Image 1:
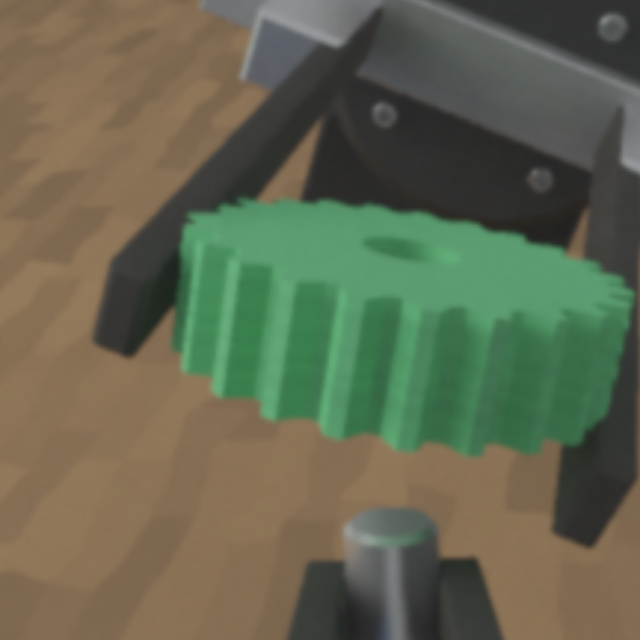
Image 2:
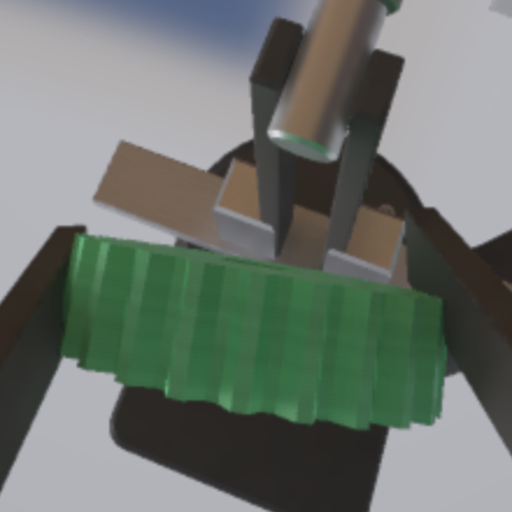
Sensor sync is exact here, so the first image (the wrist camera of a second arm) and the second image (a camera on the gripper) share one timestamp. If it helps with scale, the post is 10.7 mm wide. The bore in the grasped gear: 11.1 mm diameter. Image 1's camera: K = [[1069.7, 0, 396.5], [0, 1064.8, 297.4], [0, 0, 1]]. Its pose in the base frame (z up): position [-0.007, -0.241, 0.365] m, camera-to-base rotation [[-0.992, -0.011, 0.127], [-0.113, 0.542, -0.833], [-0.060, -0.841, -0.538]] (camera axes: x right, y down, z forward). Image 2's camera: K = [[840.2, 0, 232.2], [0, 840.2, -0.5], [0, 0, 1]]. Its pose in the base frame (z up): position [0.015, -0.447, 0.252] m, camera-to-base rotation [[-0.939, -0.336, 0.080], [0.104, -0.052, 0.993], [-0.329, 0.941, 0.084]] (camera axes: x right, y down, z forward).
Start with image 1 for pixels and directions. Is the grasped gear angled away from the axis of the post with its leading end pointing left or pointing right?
left
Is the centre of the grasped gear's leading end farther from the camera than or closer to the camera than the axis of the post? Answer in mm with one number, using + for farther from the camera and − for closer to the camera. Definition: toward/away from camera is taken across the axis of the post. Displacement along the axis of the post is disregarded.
4.3
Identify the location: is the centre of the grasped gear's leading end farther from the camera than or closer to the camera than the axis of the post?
farther
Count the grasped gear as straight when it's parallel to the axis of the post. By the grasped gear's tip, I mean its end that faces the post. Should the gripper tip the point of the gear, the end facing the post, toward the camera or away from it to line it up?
Toward the camera
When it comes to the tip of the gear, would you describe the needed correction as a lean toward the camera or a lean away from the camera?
Toward
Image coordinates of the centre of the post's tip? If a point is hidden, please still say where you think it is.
(390, 521)
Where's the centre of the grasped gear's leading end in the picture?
(391, 364)
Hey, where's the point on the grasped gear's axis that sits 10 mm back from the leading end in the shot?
(405, 281)
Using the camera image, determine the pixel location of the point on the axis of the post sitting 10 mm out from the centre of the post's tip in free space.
(388, 436)
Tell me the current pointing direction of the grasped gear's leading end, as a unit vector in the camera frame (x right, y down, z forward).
[-0.17, 0.95, 0.25]
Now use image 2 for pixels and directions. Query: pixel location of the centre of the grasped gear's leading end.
(260, 265)
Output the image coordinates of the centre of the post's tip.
(300, 150)
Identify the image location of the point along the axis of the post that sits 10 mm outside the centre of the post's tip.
(276, 216)
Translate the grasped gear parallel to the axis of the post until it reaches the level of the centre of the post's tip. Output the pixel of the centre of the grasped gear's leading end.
(303, 145)
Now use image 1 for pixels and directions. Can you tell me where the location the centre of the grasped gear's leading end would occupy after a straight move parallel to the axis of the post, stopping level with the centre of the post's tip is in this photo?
(395, 507)
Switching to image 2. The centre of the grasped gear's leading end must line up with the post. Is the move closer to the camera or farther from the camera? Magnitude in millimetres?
4.3 mm farther
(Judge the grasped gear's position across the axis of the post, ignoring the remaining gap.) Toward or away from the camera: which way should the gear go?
Away from the camera
